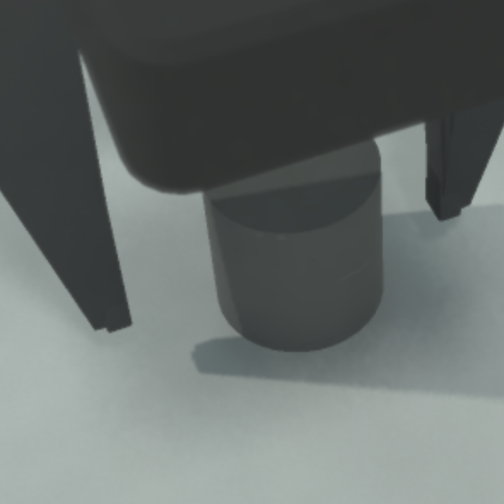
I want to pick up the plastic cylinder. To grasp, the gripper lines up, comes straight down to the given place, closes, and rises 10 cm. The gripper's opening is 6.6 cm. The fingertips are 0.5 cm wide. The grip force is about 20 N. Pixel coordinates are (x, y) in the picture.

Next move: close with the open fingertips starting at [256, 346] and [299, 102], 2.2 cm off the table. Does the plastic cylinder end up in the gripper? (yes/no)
yes
